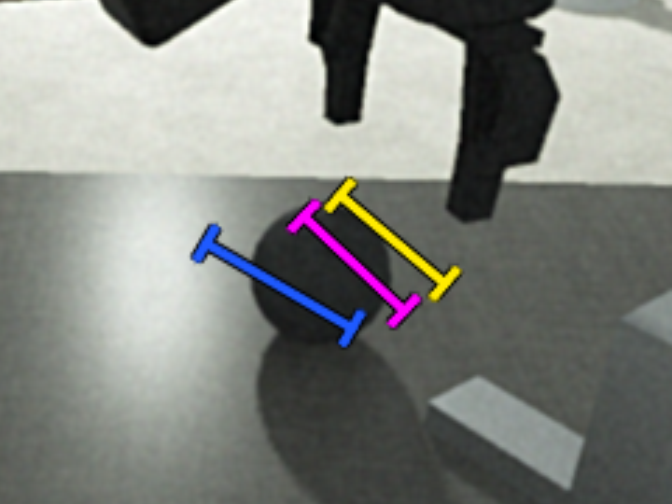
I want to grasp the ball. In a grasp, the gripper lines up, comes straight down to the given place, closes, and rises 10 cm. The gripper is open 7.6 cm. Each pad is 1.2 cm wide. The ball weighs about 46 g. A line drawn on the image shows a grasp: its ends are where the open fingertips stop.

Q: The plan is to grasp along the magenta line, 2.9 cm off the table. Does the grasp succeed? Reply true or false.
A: true
